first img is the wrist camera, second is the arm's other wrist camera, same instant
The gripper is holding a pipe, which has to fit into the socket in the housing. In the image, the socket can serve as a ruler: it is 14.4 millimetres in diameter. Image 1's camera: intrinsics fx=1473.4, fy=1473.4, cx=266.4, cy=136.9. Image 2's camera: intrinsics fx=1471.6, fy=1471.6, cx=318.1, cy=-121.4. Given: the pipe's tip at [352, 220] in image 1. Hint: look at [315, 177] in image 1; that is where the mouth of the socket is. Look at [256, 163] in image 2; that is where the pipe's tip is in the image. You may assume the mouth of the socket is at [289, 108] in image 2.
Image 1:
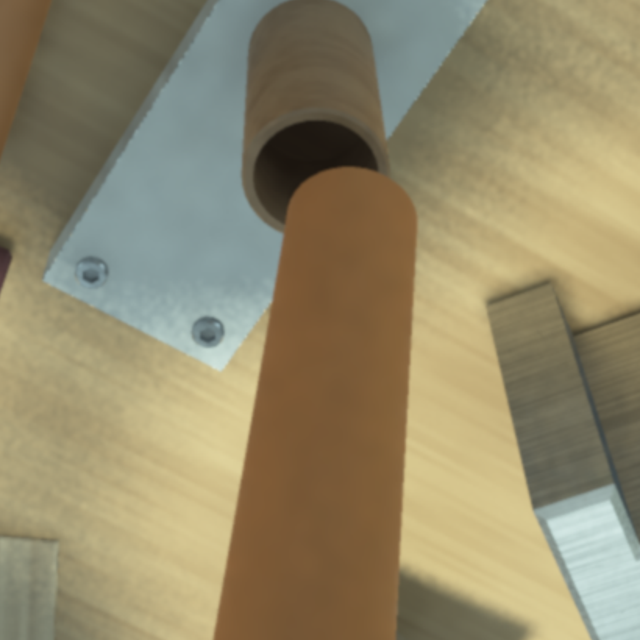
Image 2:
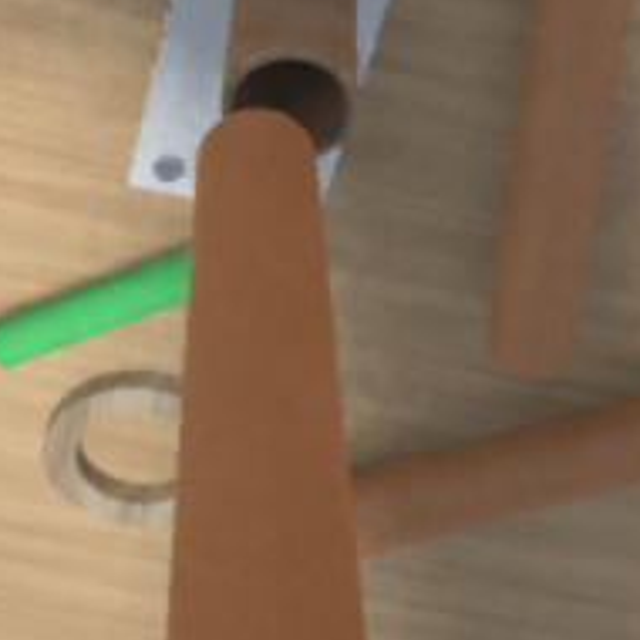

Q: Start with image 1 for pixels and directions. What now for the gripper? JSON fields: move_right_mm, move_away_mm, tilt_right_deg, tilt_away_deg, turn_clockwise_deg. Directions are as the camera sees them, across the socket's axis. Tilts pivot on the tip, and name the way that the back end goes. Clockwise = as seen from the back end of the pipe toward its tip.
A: {"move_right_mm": -3.7, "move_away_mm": -0.5, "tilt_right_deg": 7, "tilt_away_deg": -8, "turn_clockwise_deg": 0}
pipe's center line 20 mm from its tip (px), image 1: [337, 345]
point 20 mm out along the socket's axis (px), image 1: [319, 266]
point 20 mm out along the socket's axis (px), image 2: [285, 215]
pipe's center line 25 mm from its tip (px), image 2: [258, 281]
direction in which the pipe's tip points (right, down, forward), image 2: [-0.05, -0.29, 0.96]
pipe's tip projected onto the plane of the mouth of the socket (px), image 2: [260, 113]
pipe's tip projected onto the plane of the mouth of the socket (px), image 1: [348, 178]
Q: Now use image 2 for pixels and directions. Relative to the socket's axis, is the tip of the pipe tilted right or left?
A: left
